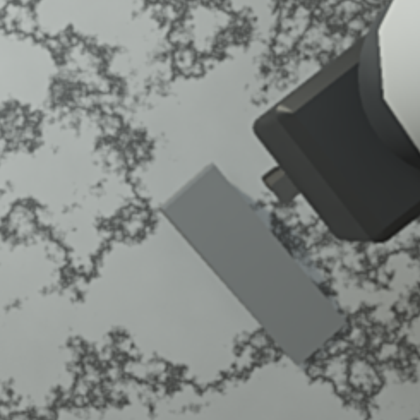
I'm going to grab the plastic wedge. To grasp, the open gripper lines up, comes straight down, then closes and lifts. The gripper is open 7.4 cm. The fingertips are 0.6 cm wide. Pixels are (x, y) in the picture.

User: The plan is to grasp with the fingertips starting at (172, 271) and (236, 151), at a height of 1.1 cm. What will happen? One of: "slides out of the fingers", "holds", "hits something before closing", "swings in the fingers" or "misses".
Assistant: holds
